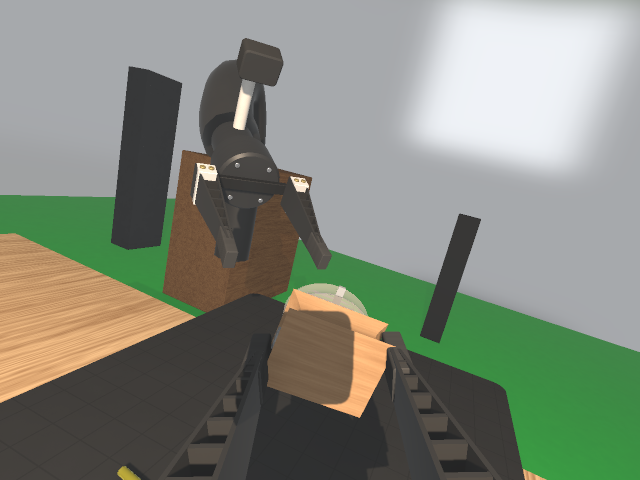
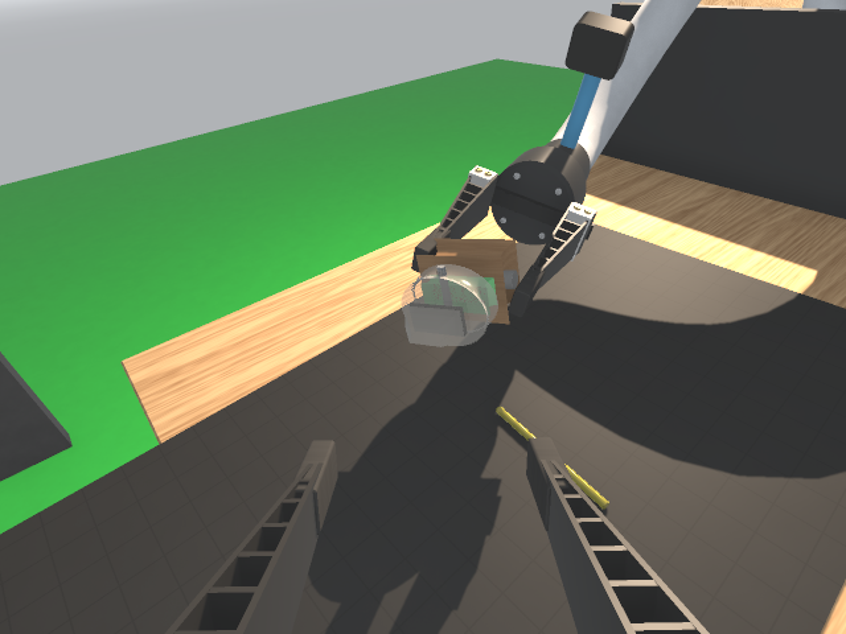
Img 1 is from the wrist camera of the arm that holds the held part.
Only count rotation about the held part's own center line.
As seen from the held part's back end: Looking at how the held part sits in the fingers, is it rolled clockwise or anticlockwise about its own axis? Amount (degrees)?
Clockwise, 22.9 degrees
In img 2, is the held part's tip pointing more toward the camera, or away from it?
Toward
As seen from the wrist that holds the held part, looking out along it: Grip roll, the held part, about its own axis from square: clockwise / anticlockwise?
Clockwise
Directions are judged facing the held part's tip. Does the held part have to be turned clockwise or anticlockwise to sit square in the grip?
Clockwise
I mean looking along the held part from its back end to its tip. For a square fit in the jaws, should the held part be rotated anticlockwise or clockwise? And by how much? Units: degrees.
Anticlockwise, 22.9 degrees
